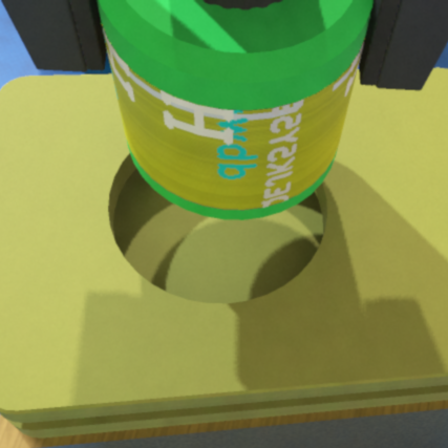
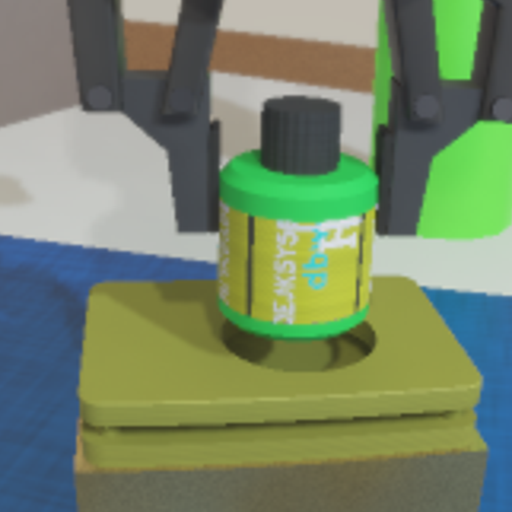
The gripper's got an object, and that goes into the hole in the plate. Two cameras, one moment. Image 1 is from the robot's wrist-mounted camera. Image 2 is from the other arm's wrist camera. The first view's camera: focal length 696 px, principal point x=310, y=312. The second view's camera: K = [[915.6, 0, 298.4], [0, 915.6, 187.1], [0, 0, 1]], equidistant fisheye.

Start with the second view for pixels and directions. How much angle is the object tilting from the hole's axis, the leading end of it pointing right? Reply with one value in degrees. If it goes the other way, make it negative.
0

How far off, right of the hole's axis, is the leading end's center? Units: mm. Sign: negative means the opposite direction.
-1.4

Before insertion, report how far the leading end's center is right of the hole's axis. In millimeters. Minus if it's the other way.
-1.4

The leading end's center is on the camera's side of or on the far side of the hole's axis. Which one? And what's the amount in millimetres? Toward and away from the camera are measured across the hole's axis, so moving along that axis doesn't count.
camera's side, 6.6 mm

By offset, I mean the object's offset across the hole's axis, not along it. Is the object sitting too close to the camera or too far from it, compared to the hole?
Too close
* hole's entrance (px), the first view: x=219, y=204
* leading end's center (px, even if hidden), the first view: x=233, y=136
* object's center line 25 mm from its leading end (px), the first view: x=236, y=3
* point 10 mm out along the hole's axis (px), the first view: x=219, y=167
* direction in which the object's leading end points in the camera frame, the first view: [-0.11, 0.39, 0.91]
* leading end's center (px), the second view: x=292, y=311
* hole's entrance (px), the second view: x=298, y=334
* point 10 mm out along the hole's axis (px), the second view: x=300, y=292
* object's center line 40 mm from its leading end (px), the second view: x=301, y=121
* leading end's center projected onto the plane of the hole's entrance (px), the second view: x=291, y=348
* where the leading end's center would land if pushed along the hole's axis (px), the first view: x=233, y=169
